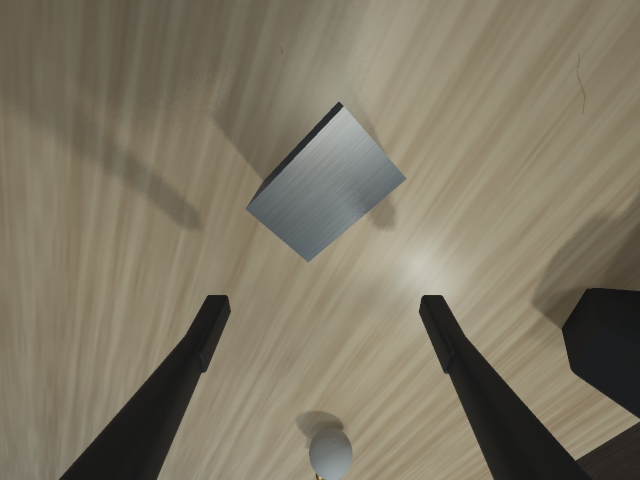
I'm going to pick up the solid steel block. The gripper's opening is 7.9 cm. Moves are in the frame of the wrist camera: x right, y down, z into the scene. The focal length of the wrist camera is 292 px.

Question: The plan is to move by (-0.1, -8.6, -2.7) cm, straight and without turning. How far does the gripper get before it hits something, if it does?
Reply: All the way

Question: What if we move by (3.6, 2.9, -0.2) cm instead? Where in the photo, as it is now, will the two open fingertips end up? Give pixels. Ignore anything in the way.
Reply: (316, 375) and (510, 376)

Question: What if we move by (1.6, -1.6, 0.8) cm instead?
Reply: (272, 264) and (450, 264)

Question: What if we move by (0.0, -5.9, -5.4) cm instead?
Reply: (157, 98) and (501, 95)

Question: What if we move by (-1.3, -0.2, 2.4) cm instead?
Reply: (218, 289) and (376, 289)
